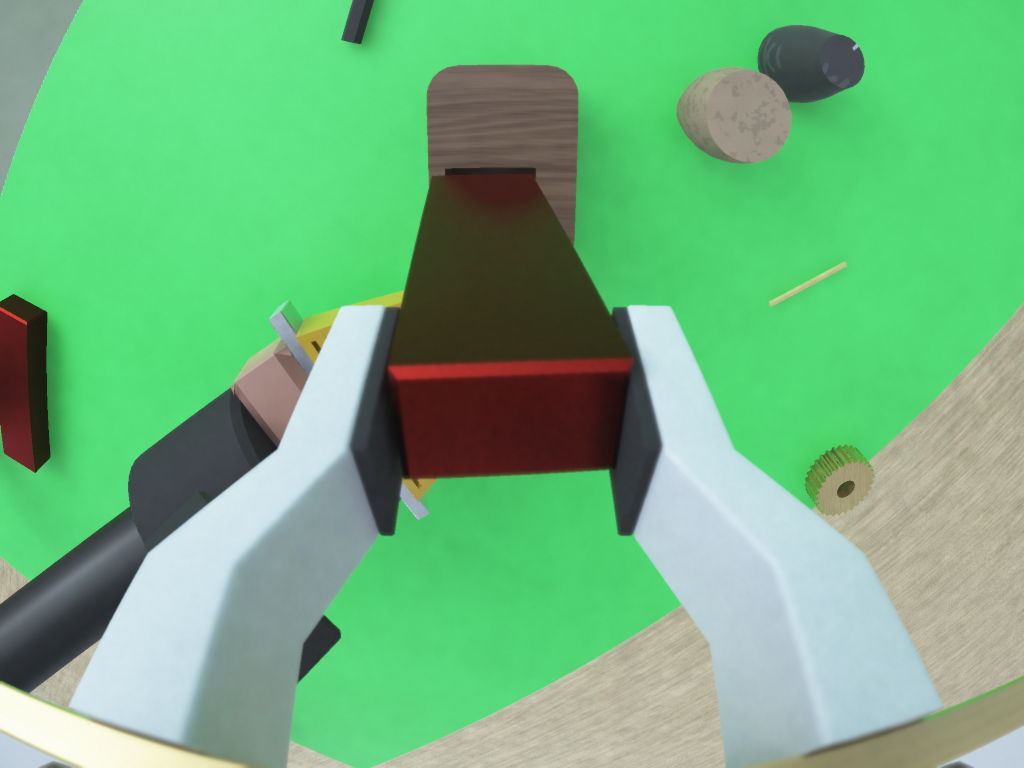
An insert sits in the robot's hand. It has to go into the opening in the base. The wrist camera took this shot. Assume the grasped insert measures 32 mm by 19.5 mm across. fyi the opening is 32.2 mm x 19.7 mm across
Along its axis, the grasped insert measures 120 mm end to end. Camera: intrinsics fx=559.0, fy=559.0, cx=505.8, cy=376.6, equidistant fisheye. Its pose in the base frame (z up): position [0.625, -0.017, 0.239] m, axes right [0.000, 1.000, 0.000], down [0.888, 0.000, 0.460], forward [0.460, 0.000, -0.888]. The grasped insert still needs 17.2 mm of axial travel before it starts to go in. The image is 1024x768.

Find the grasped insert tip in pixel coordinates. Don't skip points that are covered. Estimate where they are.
(482, 202)

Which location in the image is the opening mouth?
(490, 194)

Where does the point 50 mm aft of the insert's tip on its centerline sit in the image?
(489, 253)

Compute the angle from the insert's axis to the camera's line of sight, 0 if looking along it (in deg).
15 degrees

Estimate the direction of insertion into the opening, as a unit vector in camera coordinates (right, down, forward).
[0.00, -0.46, 0.89]

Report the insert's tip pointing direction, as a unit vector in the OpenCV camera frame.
[-0.07, -0.53, 0.84]

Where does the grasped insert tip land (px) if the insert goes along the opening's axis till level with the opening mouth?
(484, 194)

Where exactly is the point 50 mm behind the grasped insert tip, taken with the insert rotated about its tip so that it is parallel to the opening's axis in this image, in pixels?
(473, 236)

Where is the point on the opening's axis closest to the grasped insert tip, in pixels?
(489, 202)

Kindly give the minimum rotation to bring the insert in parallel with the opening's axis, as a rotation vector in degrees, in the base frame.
[4, -5, 0]

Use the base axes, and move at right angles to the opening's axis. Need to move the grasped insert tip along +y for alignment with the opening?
yes

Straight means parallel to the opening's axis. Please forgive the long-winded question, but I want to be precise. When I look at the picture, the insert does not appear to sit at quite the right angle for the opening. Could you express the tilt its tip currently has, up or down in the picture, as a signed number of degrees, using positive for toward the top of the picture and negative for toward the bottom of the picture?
+5°

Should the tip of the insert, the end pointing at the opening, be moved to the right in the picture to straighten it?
Yes

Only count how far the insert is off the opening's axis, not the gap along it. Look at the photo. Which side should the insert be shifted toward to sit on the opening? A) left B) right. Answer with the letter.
B

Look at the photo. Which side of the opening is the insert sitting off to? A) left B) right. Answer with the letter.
A
